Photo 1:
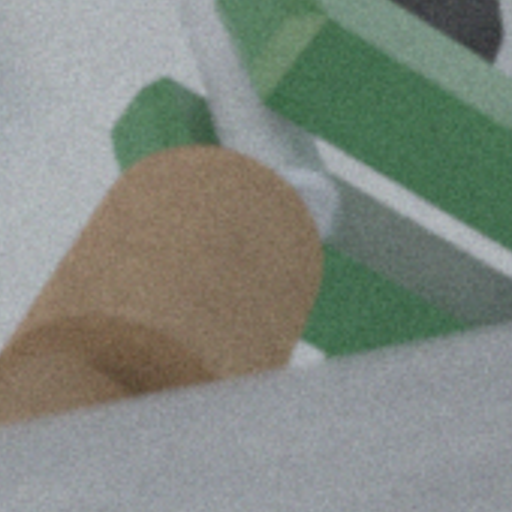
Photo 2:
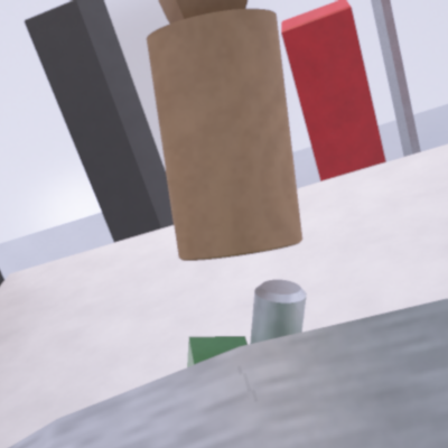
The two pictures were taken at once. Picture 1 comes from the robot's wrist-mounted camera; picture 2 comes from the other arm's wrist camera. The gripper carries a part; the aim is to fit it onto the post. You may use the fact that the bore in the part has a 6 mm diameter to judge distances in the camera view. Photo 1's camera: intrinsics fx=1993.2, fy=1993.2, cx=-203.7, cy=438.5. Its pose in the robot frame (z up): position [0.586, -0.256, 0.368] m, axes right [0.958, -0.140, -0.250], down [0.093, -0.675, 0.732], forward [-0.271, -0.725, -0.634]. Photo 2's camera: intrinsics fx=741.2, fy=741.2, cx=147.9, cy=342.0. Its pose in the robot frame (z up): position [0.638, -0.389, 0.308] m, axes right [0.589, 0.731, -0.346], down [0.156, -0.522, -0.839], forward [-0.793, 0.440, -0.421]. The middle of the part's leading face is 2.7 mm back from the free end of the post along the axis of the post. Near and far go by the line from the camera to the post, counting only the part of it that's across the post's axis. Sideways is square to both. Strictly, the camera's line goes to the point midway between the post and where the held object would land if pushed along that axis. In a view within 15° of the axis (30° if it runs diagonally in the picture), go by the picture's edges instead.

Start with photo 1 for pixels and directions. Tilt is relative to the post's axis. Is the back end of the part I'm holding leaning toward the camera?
Yes.

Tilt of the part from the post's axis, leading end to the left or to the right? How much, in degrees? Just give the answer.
Right, 17 deg

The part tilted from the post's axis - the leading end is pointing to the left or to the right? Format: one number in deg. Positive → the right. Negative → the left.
+17

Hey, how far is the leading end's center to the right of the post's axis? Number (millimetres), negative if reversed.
-6

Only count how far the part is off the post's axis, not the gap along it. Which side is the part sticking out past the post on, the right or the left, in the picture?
left
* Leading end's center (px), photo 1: [205, 253]
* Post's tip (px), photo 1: [295, 216]
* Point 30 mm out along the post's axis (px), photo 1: [394, 477]
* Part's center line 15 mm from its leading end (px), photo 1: [147, 362]
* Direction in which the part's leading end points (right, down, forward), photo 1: [0.37, -0.47, 0.80]
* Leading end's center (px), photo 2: [240, 250]
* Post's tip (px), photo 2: [281, 286]
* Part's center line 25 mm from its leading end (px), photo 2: [209, 19]
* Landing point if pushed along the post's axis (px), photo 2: [238, 273]
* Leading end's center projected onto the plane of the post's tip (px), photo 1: [199, 234]

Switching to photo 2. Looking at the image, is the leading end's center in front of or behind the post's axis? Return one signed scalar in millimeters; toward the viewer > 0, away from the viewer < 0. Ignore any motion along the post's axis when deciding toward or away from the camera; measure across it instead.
-3

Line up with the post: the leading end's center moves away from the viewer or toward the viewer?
Toward

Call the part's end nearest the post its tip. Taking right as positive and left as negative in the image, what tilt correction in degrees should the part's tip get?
-12°

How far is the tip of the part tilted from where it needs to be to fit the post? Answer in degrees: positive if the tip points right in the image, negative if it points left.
+12°
